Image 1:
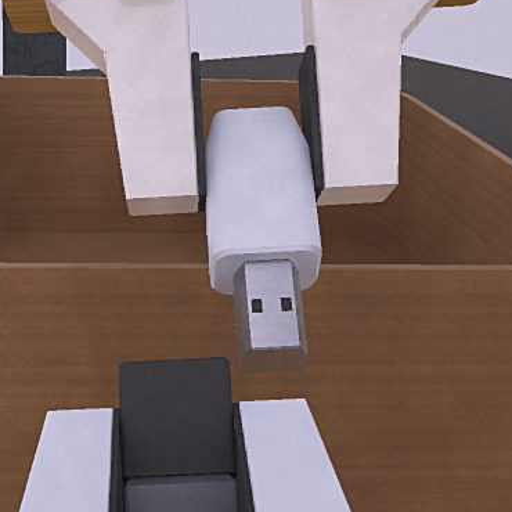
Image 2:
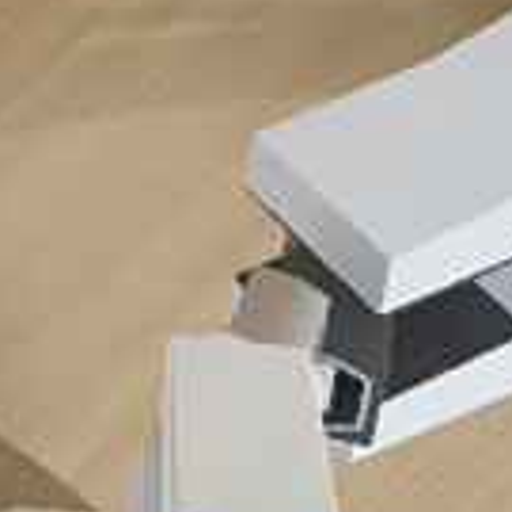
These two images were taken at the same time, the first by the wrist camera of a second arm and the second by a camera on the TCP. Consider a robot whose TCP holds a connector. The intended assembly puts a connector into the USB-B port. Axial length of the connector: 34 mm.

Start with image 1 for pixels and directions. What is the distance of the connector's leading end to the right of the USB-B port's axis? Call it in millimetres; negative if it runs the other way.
12

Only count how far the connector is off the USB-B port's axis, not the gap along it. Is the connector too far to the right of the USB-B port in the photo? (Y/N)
Y

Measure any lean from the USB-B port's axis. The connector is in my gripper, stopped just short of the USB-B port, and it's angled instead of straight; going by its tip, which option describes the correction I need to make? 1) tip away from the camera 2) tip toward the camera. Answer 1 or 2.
1

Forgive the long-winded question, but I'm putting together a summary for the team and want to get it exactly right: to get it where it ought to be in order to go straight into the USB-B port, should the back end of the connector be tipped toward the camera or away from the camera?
Toward

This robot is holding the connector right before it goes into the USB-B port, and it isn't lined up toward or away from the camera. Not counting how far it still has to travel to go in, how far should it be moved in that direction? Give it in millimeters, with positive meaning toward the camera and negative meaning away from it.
+5 mm

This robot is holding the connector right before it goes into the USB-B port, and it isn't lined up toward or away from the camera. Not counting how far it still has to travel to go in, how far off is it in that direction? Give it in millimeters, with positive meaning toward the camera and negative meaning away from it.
-5 mm
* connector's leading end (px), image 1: (274, 361)
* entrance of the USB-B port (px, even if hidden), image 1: (174, 372)
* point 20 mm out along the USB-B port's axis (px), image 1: (165, 215)
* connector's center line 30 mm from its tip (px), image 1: (254, 153)
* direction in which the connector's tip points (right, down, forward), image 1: [0.03, 0.89, -0.45]
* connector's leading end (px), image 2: (289, 306)
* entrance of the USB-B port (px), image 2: (319, 392)
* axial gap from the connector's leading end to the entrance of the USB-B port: 2 mm
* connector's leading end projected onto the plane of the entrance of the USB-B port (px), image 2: (291, 291)
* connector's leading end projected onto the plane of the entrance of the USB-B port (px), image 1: (275, 377)
